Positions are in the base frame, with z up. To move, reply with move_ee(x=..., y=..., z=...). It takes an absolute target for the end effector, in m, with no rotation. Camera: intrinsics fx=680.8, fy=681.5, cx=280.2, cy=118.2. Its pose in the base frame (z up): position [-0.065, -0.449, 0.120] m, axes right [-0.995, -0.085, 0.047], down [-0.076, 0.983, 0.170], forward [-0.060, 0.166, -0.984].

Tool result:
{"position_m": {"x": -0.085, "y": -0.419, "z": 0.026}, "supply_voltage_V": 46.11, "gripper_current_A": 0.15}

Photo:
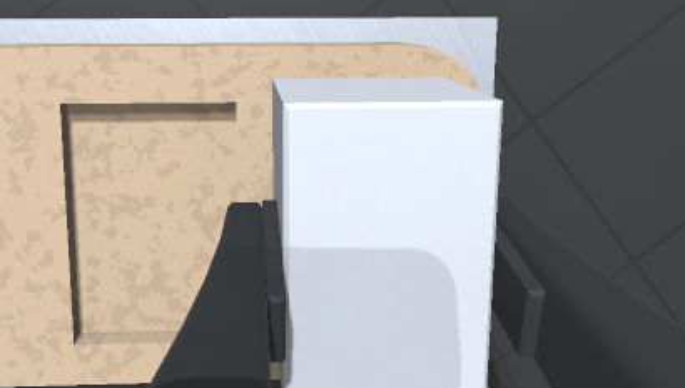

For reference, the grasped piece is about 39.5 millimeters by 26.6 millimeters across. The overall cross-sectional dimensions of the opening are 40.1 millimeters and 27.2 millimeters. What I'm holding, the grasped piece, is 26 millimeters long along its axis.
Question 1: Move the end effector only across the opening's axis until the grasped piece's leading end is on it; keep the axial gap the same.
move_ee(x=-0.053, y=-0.412, z=0.026)
